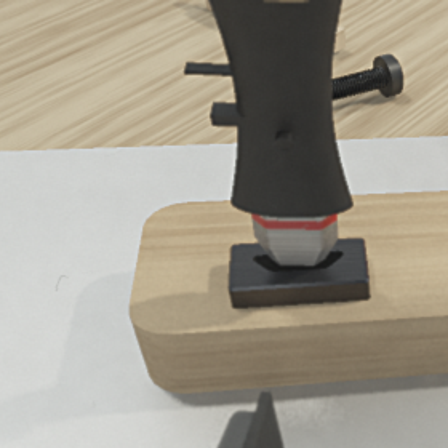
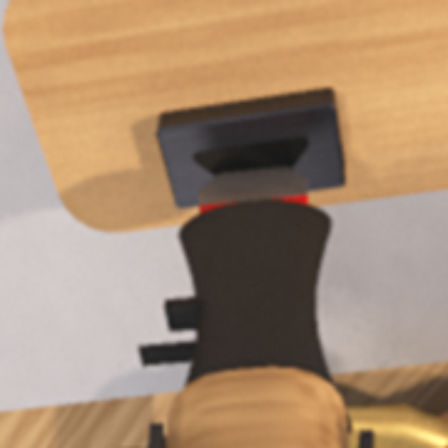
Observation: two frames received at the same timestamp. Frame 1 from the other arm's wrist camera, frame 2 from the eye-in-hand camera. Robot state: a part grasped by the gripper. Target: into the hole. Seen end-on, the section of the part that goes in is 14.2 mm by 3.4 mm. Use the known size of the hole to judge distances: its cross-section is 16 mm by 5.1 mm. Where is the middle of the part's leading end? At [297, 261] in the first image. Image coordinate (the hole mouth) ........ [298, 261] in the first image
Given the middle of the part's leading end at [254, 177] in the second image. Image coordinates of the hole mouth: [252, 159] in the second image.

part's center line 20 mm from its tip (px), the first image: [289, 159]
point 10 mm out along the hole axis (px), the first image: [292, 214]
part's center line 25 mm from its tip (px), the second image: [256, 294]
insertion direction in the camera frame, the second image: [0.03, -0.71, 0.70]
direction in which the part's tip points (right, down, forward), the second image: [-0.01, -0.71, 0.70]
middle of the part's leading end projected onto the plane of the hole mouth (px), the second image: [254, 171]
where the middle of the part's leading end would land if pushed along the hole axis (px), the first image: [298, 267]
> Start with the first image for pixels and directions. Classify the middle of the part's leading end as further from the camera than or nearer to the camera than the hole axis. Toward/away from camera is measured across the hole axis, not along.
nearer
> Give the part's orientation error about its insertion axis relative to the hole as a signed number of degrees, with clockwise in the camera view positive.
4°
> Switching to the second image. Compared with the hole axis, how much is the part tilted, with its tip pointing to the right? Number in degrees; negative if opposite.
-2
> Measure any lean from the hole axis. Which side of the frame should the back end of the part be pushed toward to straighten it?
Left
